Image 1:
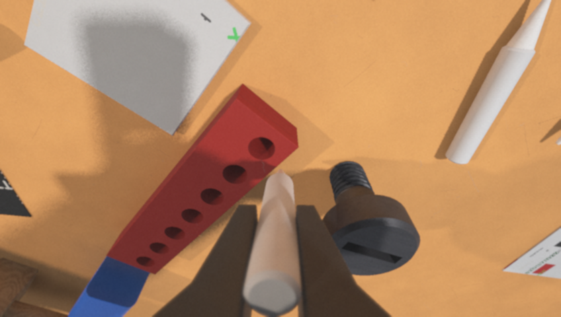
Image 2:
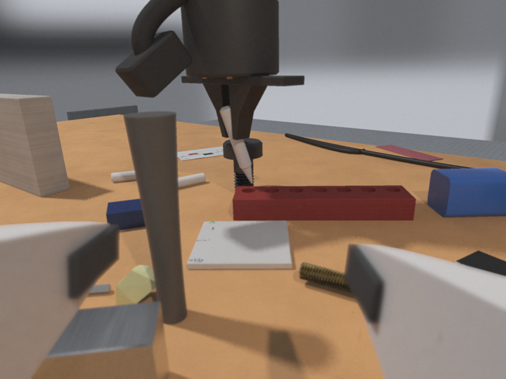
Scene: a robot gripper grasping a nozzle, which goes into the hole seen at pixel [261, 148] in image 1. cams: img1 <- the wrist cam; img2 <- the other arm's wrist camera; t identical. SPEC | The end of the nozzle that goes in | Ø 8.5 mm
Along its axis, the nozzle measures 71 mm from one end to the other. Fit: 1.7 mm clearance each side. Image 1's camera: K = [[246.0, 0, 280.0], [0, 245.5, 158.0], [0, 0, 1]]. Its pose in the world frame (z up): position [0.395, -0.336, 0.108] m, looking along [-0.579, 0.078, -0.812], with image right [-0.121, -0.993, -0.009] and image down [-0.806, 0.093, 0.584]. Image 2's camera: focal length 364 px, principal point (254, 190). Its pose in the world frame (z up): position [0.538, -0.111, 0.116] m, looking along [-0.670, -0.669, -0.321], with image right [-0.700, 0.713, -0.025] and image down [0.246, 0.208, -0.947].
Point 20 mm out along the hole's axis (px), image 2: (247, 167)
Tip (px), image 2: (251, 182)
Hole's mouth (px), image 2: (248, 190)
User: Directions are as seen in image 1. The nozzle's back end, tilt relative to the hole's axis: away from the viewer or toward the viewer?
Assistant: Toward
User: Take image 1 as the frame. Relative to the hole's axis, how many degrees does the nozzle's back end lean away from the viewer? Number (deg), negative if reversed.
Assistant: -20
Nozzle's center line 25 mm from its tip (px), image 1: (279, 193)
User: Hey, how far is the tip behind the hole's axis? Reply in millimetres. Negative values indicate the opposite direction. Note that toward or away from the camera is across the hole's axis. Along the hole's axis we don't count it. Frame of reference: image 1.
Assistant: 9.4
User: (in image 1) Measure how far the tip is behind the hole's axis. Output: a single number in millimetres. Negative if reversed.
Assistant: 9.4
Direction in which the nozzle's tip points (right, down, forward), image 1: [0.02, -0.27, 0.96]
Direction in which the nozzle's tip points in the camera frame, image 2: [0.28, 0.81, 0.51]
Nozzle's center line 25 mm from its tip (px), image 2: (243, 158)
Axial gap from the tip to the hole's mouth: 2.7 mm
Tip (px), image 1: (280, 170)
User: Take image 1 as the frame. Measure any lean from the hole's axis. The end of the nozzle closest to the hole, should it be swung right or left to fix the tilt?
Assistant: It should be swung left.
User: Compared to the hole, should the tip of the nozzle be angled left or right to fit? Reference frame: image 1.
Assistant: Left.
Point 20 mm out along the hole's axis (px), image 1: (257, 178)
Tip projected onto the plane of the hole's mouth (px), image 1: (280, 167)
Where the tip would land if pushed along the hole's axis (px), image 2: (251, 185)
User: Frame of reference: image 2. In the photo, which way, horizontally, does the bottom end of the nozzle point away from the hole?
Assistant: Right
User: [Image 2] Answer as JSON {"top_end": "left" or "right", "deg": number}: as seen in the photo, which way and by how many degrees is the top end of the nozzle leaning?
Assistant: {"top_end": "left", "deg": 15}
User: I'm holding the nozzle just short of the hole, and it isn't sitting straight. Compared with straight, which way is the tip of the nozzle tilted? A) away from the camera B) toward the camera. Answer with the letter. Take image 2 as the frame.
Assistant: A
